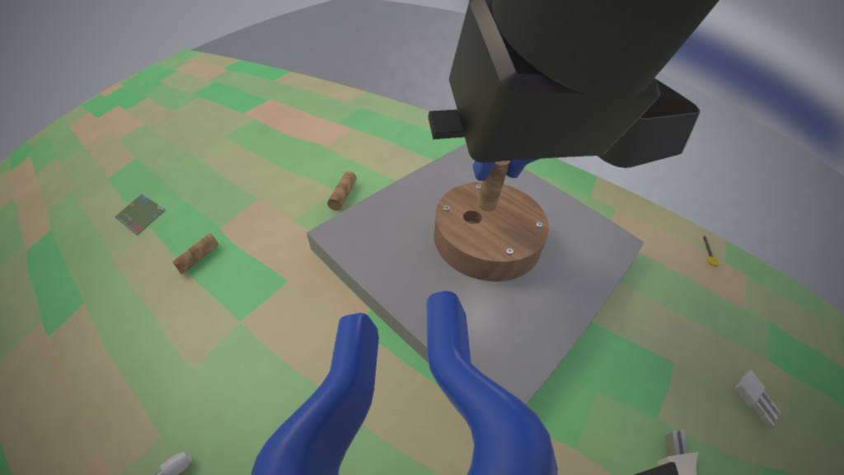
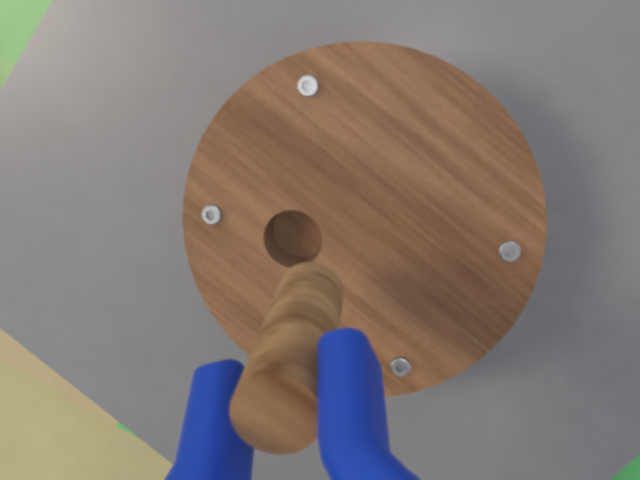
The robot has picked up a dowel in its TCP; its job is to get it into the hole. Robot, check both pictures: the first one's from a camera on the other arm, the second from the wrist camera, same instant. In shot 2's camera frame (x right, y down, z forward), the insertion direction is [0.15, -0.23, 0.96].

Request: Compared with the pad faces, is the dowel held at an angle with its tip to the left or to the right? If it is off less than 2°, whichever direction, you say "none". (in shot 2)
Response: none

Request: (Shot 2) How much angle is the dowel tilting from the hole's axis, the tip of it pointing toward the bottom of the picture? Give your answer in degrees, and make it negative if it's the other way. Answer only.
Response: -6

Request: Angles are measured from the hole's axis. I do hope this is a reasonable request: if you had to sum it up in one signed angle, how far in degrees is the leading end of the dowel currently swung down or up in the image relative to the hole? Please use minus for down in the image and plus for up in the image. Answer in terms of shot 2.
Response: +6°

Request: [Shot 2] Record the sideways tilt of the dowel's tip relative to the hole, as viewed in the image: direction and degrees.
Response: Left, 2°

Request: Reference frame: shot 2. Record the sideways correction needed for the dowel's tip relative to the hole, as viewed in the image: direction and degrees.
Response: Right, 2°

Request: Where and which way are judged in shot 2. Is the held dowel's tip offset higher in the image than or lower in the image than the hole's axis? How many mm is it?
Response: lower, 6 mm
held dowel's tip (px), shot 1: (486, 203)
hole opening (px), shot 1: (472, 217)
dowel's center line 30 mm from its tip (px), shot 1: (495, 172)
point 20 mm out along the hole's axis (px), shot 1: (476, 196)
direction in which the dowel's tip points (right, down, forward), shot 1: [-0.06, 0.60, 0.80]
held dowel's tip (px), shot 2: (311, 292)
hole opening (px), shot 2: (292, 239)
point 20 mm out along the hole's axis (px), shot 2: (273, 261)
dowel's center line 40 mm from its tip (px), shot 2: (278, 406)
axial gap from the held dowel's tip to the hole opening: 20 mm
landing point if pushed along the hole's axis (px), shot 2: (324, 266)
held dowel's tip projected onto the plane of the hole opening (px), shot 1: (482, 224)
